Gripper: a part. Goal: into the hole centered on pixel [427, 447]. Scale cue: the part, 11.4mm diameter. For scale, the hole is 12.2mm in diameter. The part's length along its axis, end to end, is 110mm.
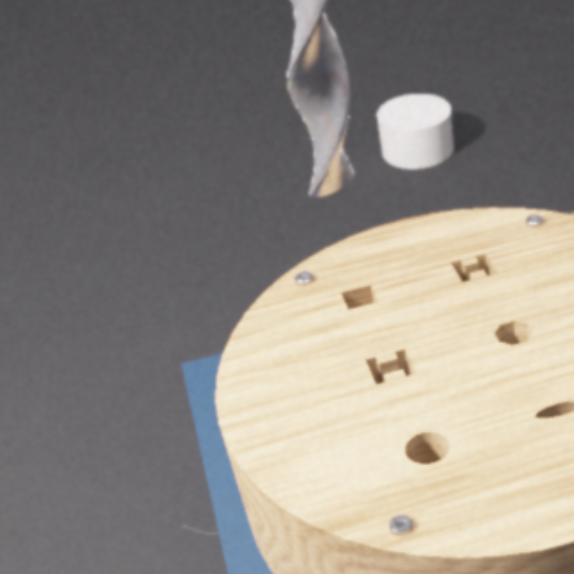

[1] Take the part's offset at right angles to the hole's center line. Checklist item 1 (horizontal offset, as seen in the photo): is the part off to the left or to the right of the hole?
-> Left
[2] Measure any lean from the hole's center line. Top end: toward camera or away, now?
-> toward
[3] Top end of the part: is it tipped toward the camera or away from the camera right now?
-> toward
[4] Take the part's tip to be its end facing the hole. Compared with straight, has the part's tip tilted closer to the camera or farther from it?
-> Farther from the camera.
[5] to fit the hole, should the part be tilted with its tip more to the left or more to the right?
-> right
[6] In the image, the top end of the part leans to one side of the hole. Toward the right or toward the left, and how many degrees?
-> Toward the right, 2.1°
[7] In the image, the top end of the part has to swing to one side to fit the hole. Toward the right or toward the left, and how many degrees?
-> Toward the left, 2.1°
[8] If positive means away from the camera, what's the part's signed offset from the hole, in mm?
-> -11.6 mm
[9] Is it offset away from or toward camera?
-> Toward
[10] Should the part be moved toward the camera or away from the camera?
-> away from the camera
